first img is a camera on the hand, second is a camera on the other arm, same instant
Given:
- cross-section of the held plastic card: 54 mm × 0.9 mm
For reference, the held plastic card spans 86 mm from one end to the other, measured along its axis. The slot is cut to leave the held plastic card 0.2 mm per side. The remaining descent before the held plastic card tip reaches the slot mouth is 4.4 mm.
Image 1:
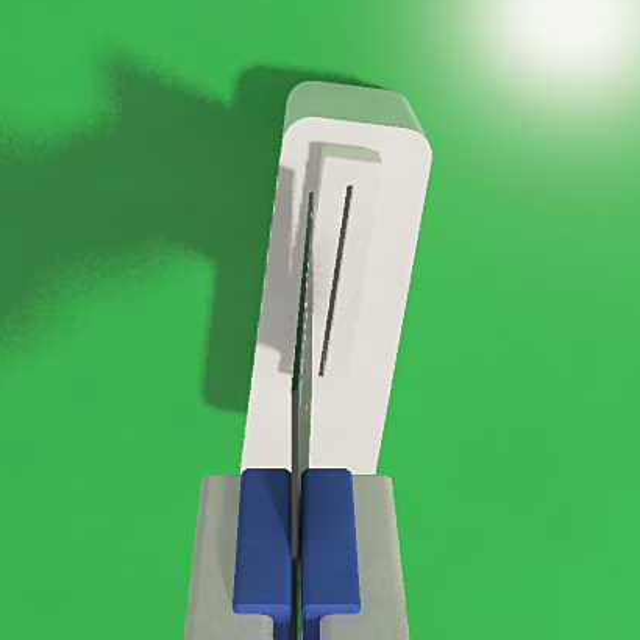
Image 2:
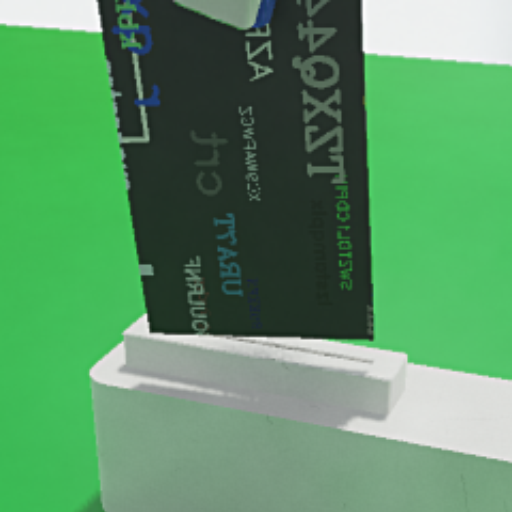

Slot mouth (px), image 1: (334,284)
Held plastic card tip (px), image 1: (310,296)
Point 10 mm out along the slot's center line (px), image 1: (336,305)
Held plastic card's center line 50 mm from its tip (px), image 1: (303,415)
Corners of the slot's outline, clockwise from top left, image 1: (346,188), (352,189), (323,374), (318,374)
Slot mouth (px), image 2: (263,343)
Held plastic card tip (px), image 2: (259,336)
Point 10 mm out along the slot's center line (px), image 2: (263,303)
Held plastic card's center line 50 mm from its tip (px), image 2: (237,116)
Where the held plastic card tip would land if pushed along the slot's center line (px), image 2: (259,354)
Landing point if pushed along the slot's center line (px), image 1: (310,287)

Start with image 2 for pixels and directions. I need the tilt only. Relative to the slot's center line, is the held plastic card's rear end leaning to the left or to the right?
Left

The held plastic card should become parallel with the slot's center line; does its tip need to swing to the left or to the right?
Left

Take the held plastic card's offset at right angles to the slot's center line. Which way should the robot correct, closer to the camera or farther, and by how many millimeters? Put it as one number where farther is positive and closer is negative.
+6 mm

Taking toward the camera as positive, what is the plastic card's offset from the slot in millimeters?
6 mm

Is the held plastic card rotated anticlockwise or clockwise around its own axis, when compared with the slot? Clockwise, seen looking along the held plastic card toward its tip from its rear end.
Anticlockwise

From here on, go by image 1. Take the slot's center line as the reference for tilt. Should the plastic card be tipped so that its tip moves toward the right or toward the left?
Its tip should move toward the left.
